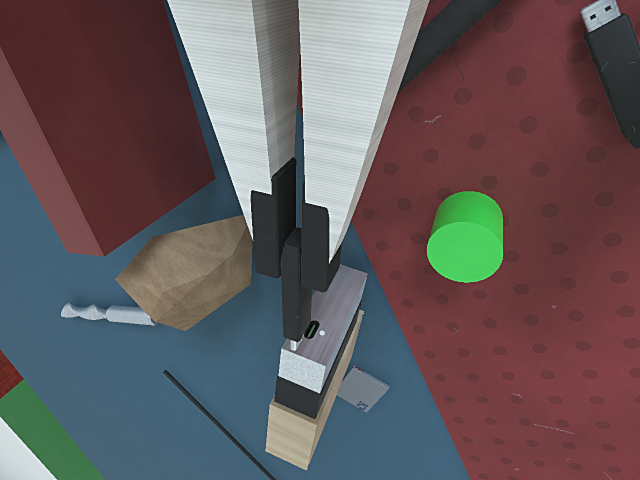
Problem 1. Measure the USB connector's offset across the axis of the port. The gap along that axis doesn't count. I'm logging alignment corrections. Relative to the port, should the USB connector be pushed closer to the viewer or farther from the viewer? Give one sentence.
It should be pushed farther from the viewer.
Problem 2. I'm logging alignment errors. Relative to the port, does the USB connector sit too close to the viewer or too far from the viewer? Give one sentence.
It sits too close to the viewer.
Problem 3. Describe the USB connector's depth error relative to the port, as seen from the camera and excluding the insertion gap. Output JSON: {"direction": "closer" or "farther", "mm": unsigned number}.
{"direction": "closer", "mm": 15}
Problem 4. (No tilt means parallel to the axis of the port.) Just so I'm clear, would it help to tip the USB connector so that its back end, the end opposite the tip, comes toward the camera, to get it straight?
No
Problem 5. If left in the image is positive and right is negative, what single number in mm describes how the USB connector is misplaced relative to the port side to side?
+5 mm
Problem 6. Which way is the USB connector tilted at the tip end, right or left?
Right
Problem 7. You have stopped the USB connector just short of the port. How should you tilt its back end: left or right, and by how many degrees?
Right, 5°
